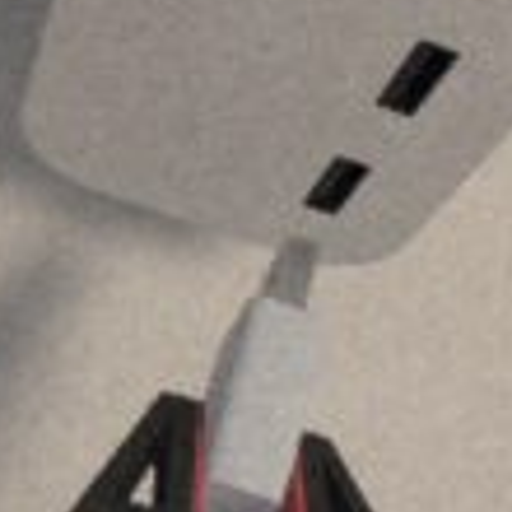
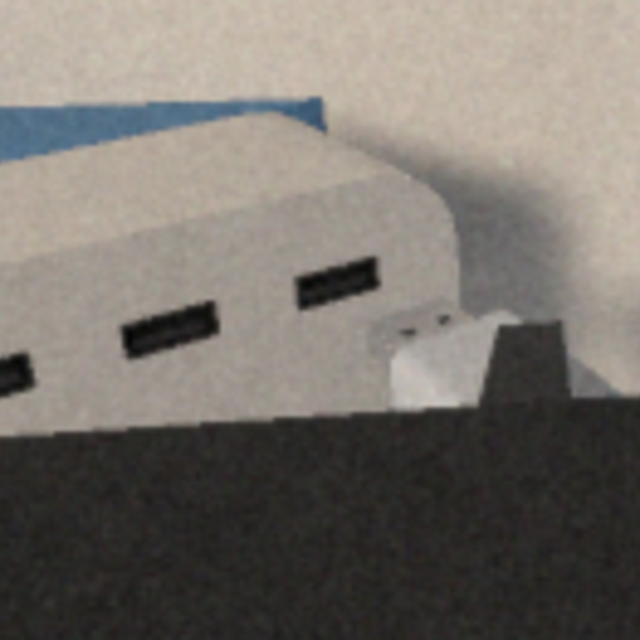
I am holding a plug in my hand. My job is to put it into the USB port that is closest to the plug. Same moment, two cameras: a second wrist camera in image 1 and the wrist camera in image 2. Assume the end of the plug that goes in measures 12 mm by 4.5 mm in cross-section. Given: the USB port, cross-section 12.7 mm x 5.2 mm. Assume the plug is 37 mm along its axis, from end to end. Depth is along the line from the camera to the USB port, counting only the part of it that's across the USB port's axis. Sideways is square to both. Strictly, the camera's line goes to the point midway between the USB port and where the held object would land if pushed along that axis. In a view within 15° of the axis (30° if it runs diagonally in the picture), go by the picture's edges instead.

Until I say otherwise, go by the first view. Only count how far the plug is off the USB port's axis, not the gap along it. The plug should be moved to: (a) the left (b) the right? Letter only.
b
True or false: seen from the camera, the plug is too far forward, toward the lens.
False
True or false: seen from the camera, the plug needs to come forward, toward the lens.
True
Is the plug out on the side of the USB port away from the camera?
Yes
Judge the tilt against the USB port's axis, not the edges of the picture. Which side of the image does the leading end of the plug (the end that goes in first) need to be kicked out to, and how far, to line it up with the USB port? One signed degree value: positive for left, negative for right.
4°
